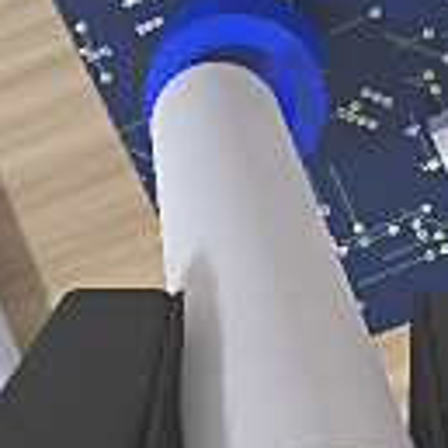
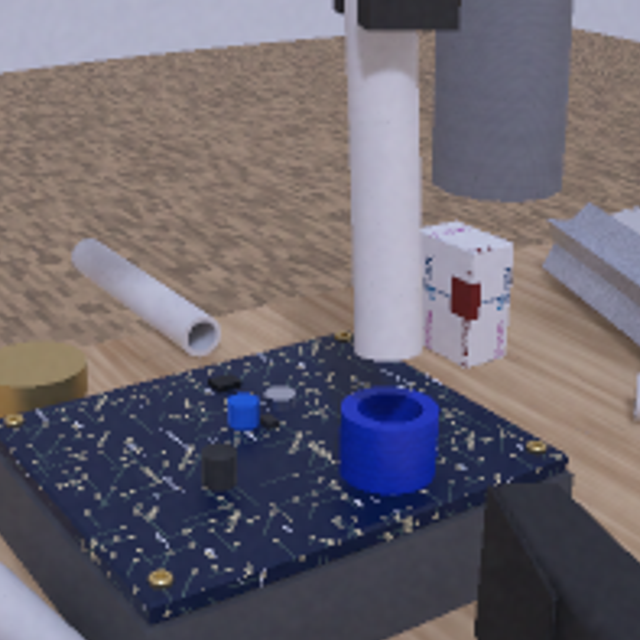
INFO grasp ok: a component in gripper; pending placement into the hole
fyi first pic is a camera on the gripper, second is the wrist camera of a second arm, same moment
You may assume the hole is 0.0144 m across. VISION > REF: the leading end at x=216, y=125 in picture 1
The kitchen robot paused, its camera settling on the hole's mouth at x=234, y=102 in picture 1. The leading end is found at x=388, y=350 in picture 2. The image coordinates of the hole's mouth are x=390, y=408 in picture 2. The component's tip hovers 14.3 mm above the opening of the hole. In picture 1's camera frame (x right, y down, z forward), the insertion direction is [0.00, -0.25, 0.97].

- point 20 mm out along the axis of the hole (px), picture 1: x=227, y=153
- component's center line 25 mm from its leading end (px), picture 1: x=232, y=192
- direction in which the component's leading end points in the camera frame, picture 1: [-0.11, -0.22, 0.97]
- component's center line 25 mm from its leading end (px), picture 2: x=386, y=233
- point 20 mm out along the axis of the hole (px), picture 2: x=394, y=322
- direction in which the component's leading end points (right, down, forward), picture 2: [0.05, 0.96, 0.29]
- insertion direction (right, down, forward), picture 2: [0.02, 0.92, 0.39]
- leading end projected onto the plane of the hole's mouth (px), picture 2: x=385, y=411
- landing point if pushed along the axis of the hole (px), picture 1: x=222, y=91
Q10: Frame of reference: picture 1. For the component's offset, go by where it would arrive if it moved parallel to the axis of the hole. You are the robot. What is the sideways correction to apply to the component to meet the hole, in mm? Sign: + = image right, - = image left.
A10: +2 mm
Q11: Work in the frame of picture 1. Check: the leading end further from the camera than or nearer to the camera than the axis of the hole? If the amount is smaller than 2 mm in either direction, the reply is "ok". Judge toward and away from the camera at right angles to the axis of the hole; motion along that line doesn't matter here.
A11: ok
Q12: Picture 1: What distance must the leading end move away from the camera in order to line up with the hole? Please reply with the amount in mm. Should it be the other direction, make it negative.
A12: 1
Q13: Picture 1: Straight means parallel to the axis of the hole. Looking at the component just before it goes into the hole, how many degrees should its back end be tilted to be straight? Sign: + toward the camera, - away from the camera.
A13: -2°
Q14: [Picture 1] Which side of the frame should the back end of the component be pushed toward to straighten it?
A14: Left
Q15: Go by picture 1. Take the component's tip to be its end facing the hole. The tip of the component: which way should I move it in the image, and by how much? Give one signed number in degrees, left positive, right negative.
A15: -6°
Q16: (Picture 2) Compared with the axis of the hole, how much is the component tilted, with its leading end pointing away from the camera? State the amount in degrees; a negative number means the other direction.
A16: -6
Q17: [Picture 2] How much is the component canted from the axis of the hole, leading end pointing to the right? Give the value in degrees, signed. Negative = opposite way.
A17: 3
